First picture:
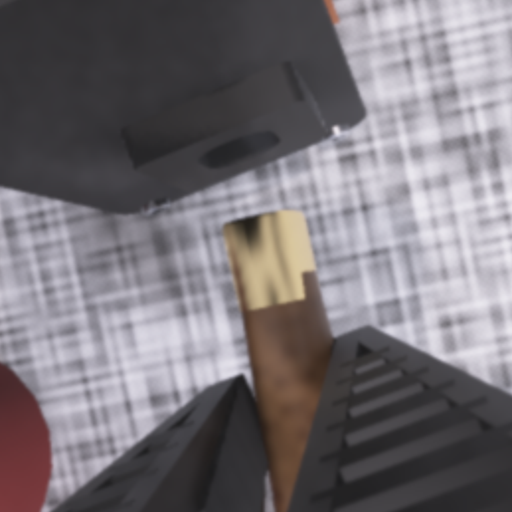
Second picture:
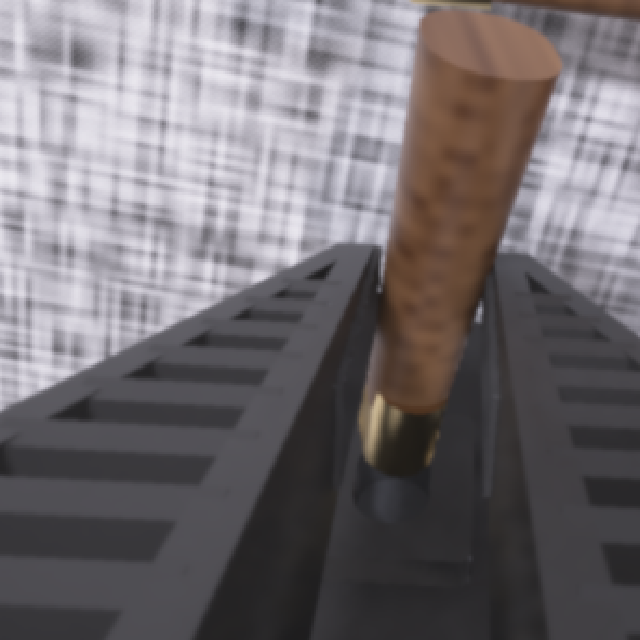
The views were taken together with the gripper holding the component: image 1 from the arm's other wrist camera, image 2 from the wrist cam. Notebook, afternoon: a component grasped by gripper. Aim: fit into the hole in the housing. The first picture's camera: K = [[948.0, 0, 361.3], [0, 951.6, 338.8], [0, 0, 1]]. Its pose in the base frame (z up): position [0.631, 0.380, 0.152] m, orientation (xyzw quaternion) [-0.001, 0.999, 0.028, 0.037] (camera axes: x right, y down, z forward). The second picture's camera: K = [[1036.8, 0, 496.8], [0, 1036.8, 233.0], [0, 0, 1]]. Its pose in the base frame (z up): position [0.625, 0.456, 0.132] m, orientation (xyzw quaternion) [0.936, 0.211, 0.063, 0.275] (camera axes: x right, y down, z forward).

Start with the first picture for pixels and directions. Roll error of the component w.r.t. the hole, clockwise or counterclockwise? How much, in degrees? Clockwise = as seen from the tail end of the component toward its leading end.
12 degrees counterclockwise
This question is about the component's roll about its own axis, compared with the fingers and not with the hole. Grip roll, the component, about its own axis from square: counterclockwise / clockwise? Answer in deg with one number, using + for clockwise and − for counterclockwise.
-12
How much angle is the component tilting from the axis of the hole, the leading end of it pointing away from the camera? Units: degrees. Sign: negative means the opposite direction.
-1
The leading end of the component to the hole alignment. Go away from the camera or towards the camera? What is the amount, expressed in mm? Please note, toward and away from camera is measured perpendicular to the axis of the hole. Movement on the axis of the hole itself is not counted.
1.8 mm away
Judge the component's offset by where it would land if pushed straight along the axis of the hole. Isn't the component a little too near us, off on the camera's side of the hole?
Yes
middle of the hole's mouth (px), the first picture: [240, 150]
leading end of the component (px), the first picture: [262, 218]
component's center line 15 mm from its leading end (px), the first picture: [290, 344]
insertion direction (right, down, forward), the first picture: [-0.36, -0.93, -0.03]
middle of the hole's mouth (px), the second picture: [393, 479]
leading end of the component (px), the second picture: [394, 439]
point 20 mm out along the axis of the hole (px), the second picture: [396, 354]
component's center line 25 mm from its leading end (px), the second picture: [435, 269]
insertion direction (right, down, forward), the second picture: [-0.08, 0.84, 0.54]
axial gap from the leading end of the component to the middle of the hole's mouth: 8.6 mm
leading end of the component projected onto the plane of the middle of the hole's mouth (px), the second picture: [392, 490]
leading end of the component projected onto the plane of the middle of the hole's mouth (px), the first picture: [236, 148]
